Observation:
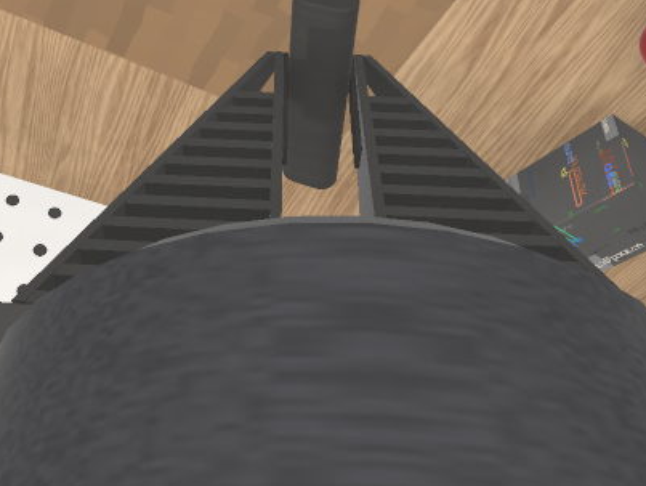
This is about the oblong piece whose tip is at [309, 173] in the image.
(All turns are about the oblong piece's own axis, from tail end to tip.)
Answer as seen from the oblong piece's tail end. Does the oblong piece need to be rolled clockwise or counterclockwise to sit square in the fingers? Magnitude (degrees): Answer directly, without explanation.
Counterclockwise, 19 degrees
